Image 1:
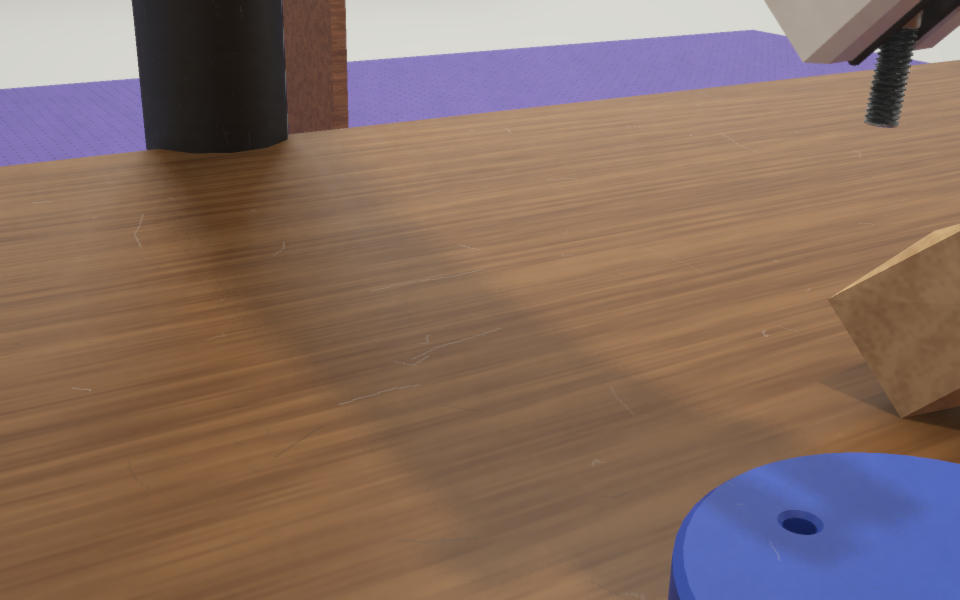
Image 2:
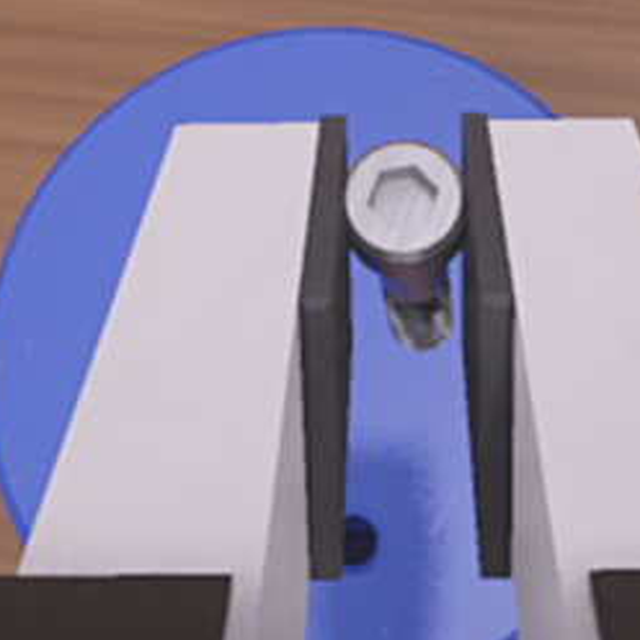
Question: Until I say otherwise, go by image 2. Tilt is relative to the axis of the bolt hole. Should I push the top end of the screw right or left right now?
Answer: Right

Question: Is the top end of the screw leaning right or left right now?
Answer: Left

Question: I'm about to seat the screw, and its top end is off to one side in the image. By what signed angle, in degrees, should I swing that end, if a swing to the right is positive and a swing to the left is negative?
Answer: 3°

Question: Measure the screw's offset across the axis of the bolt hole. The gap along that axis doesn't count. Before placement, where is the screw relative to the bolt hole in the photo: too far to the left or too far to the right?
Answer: It's too far to the right.

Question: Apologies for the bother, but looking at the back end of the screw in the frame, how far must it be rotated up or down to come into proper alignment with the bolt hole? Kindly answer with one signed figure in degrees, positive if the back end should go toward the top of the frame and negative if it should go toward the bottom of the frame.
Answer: -2°

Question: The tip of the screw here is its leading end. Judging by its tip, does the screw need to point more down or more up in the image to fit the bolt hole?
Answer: up

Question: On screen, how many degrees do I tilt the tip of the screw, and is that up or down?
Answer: 2°, up

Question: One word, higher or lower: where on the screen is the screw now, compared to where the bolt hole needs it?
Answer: higher

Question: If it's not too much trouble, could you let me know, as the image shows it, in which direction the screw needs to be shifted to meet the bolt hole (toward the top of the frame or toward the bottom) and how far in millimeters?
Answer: Toward the bottom of the frame, 8 mm

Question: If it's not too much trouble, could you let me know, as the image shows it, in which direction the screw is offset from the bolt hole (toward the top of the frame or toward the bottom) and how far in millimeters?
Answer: Toward the top of the frame, 8 mm
